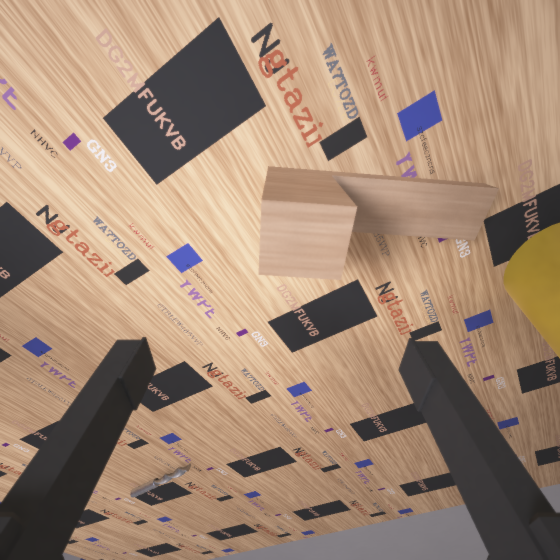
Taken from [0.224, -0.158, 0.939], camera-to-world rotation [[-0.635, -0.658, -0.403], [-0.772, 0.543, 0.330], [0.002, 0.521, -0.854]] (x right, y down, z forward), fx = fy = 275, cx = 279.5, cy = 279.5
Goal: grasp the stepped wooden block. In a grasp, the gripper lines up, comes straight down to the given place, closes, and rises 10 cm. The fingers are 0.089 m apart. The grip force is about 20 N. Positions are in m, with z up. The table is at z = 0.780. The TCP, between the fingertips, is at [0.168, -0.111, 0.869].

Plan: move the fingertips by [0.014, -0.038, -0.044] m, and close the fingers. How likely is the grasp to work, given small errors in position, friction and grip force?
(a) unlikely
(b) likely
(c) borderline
b

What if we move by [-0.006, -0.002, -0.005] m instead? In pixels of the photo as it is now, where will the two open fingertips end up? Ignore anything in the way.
[172, 349] and [408, 350]

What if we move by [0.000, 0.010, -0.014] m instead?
[149, 337] and [368, 338]
